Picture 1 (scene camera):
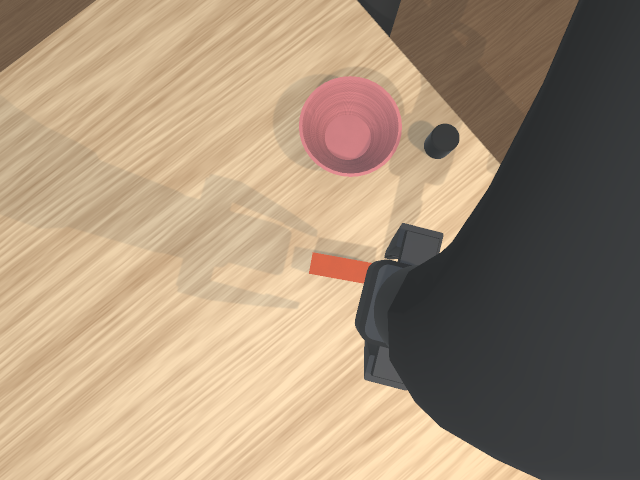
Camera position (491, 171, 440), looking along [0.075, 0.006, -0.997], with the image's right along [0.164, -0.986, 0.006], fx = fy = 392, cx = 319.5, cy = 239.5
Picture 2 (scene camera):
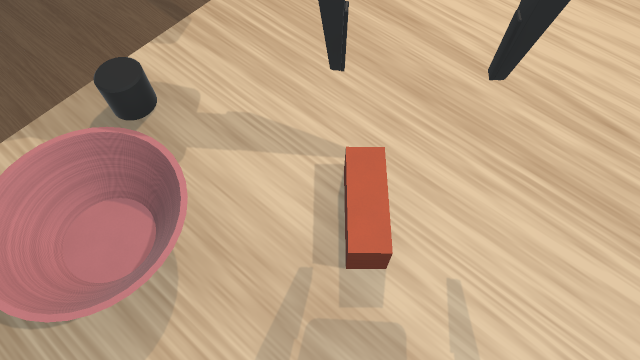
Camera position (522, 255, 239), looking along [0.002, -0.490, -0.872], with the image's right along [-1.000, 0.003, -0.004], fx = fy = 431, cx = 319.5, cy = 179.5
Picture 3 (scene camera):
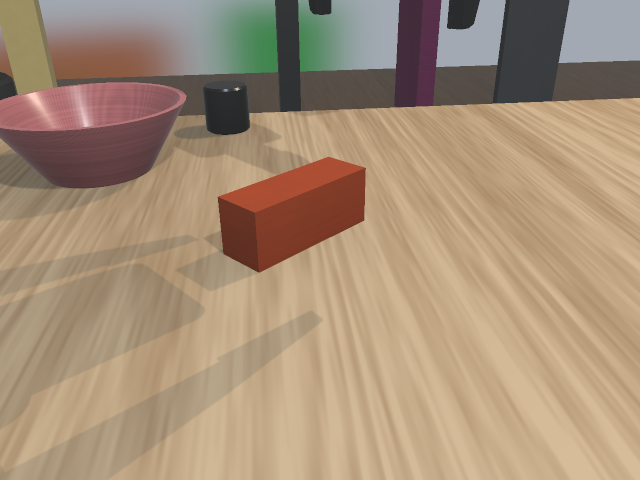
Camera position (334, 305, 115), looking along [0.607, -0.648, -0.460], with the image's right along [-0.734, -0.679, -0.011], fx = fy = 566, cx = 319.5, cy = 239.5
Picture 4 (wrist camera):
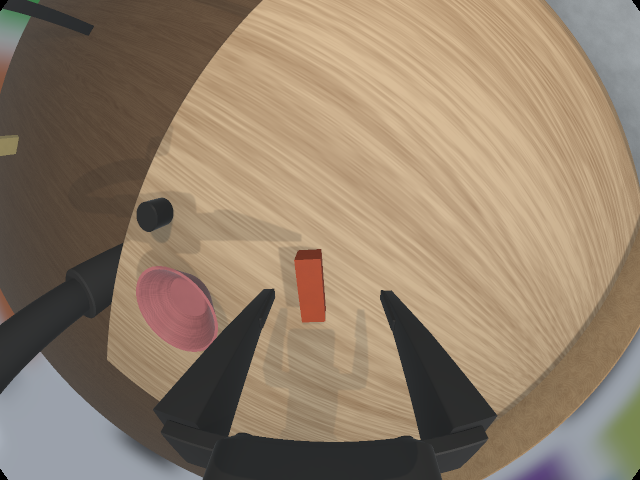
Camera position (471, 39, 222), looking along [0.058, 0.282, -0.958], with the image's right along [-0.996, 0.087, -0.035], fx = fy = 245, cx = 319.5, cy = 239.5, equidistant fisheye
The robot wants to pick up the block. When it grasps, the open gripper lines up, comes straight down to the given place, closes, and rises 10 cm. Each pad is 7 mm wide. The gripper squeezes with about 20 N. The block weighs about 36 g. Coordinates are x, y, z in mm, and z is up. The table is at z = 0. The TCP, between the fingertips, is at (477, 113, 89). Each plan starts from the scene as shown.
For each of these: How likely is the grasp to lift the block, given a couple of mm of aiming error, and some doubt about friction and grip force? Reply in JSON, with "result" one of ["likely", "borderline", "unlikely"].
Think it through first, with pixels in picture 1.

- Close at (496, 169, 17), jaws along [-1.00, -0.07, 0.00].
Open fingertips: (317, 295) and (323, 234)
Their height above the table: 17 mm
Way in: clear.
The fingers overlap it by 9 mm from their tips.
Width at the pads: 23 mm
Once gripped, the pads press on it about 5° from head-on.
Weight: about 36 g
Center of mass: (340, 268), 23 mm horizontally from the middle of where it's gripped
The pads can hold that.
Answer: {"result": "likely"}

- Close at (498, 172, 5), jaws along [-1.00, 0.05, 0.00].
Open fingertips: (311, 292) and (323, 233)
Their height above the table: 5 mm
Way in: clear.
The fingers overlap it by 21 mm from their tips.
Width at the pads: 22 mm
Once gripped, the pads press on it head-on.
Weight: about 36 g
Center of mass: (340, 268), 26 mm horizontally from the middle of where it's gripped
The pads can hold that.
Answer: {"result": "likely"}

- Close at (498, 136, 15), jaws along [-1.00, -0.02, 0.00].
Open fingertips: (345, 298) and (354, 238)
Their height above the table: 15 mm
Way in: clear.
The fingers overlap it by 11 mm from their tips.
Width at the pads: 22 mm
Once gripped, the pads press on it head-on.
Weight: about 36 g
Center of mass: (340, 268), 10 mm horizontally from the middle of where it's gripped
The pads can hold that.
Answer: {"result": "likely"}

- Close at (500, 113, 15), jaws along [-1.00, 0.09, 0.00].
Open fingertips: (363, 299) and (378, 240)
Their height above the table: 15 mm
Way in: clear.
The fingers overlap it by 11 mm from their tips.
Width at the pads: 22 mm
Once gripped, the pads press on it about 5° from head-on.
Weight: about 36 g
Center of mass: (340, 268), 32 mm horizontally from the middle of where it's gripped
The pads can hold that.
Answer: {"result": "likely"}

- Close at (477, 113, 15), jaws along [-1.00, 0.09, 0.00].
Open fingertips: (360, 320) and (375, 260)
Their height above the table: 15 mm
Way in: clear.
The fingers overlap it by 11 mm from their tips.
They only catch its edge, so the first finger pushes it aside.
Answer: {"result": "unlikely"}
